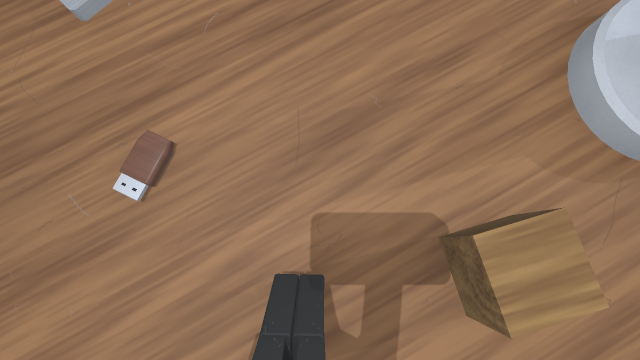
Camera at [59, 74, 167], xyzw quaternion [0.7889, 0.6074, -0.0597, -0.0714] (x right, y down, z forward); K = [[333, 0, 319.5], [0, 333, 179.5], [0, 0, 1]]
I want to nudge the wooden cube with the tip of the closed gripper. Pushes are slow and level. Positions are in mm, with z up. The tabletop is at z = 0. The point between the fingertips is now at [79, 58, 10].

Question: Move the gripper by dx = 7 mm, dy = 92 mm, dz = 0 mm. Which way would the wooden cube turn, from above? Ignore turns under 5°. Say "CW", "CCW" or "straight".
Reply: CW

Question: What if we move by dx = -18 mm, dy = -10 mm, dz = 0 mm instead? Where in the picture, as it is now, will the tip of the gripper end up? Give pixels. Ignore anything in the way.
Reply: [267, 260]

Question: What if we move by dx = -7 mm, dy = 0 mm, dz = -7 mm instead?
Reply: [297, 277]
